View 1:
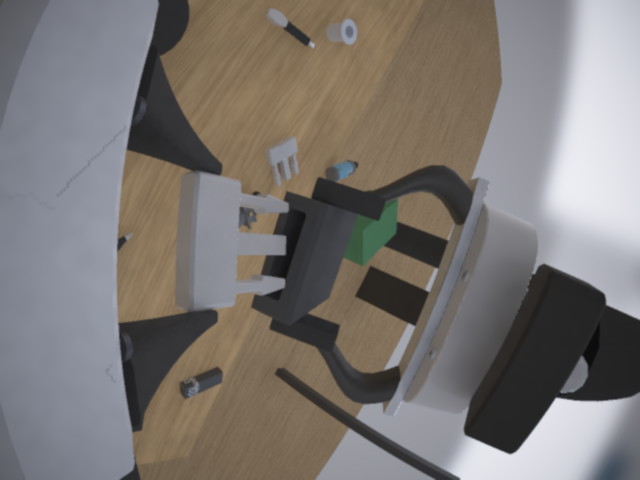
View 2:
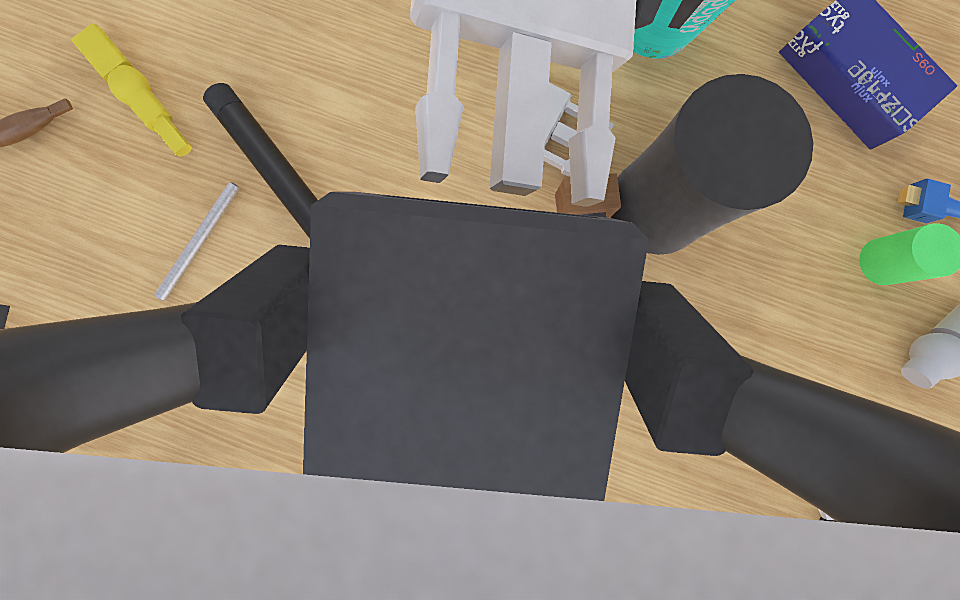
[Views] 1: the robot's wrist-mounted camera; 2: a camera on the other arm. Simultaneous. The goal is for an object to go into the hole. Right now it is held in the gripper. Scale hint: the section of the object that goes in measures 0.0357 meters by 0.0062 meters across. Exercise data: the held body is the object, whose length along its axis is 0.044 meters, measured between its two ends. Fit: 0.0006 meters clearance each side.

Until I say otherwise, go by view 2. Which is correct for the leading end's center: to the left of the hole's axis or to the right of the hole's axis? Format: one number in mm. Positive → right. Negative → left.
3.7
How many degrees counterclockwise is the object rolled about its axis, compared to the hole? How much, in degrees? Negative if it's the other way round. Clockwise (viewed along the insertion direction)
18
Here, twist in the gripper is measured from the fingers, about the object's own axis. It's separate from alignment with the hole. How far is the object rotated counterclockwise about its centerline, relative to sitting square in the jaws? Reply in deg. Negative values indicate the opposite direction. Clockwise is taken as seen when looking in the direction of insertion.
-3
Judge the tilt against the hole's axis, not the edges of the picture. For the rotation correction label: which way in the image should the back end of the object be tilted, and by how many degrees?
Right, 2°
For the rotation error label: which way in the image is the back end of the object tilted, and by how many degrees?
Left, 2°
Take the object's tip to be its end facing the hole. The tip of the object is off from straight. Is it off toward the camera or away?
toward
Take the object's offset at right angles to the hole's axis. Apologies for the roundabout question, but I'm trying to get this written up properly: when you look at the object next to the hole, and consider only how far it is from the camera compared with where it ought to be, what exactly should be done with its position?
Move it closer to the camera
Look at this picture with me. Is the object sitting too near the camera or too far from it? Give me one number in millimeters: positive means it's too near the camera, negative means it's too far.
-1.9 mm
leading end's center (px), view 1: (280, 245)
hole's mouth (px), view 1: (284, 255)
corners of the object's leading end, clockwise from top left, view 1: (276, 203), (288, 202), (284, 288), (272, 286)
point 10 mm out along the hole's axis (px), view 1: (273, 257)
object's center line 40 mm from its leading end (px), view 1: (194, 241)
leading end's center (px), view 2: (514, 190)
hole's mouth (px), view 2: (491, 206)
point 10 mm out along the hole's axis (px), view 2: (497, 145)
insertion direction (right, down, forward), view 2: [-0.10, 0.97, 0.21]
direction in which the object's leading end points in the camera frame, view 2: [-0.07, 1.00, -0.04]
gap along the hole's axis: 3.1 mm
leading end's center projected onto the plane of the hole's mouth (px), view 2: (512, 208)
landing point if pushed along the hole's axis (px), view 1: (283, 244)
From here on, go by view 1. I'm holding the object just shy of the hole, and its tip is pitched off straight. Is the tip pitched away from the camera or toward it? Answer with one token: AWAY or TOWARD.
TOWARD
